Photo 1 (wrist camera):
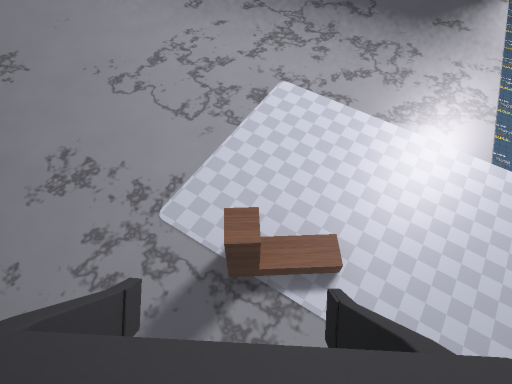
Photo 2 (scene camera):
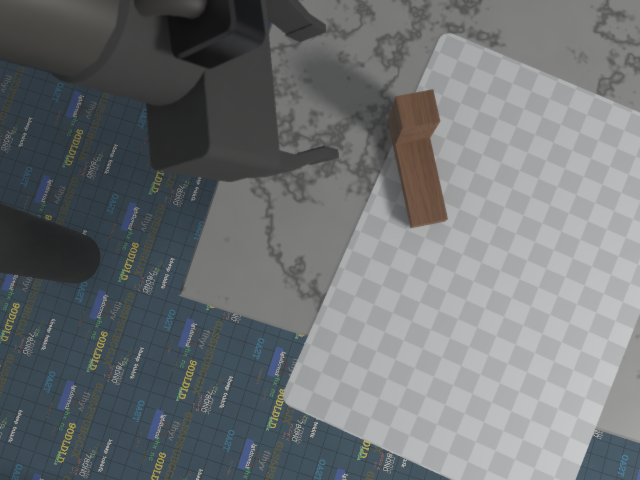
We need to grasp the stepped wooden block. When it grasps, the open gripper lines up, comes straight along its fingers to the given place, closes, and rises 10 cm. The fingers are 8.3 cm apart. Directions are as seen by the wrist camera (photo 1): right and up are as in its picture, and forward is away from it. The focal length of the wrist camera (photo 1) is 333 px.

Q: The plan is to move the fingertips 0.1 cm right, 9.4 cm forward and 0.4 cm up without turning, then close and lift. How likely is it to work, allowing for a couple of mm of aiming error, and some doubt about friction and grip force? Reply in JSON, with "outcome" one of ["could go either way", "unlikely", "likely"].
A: {"outcome": "could go either way"}

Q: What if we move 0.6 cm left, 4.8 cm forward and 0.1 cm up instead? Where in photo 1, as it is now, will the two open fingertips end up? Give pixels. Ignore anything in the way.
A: [158, 275] and [298, 282]

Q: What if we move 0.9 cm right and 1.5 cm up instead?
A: [160, 270] and [345, 280]

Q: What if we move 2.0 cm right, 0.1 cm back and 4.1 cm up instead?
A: [185, 212] and [372, 222]

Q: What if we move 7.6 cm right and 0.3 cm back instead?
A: [310, 306] and [501, 316]

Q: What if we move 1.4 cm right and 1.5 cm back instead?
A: [162, 315] and [368, 327]

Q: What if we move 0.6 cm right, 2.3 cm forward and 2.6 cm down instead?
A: [168, 339] and [328, 348]

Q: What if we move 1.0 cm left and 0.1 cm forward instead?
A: [120, 302] and [303, 312]

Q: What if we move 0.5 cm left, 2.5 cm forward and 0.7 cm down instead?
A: [147, 300] and [305, 309]
